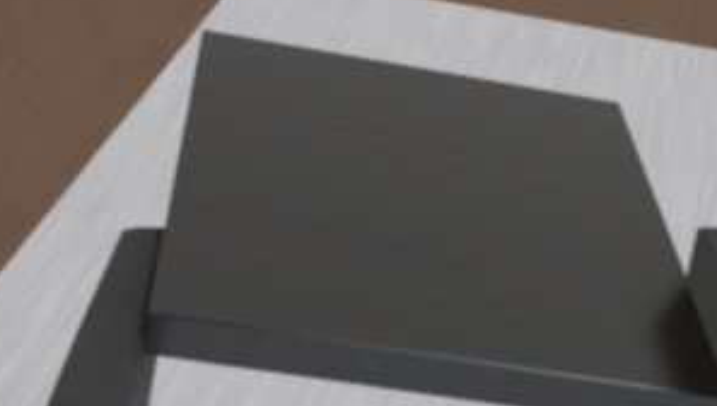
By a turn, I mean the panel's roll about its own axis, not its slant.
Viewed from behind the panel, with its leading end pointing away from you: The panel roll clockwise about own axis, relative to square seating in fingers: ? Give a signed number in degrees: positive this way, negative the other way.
11

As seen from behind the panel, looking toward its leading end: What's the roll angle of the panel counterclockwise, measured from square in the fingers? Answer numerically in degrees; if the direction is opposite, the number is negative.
-11

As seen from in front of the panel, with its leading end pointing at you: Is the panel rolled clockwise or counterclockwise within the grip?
Counterclockwise
